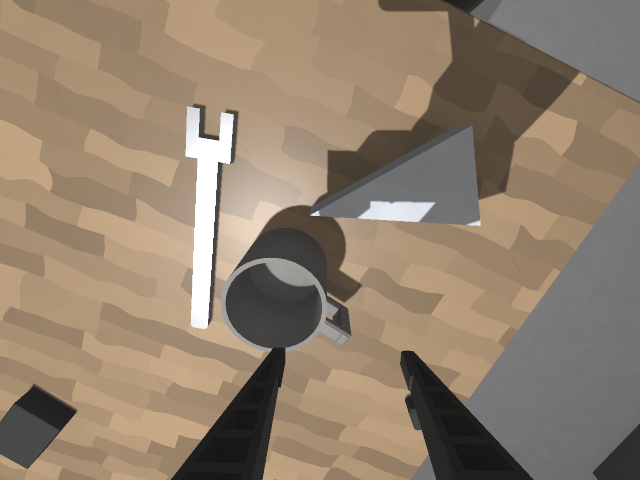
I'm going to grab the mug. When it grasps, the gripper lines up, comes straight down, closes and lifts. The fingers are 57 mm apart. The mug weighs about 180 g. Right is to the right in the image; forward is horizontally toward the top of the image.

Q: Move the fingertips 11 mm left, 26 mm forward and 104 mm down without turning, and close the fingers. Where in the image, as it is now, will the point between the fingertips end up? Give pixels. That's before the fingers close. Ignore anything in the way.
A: [323, 241]

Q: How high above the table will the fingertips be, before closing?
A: 40 mm

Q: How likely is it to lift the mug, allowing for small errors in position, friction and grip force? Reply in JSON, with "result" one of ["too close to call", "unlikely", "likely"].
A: {"result": "unlikely"}

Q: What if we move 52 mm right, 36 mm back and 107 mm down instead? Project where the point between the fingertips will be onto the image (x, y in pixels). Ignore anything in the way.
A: [396, 309]

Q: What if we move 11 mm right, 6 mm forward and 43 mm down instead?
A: [358, 302]

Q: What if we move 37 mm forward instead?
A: [344, 287]
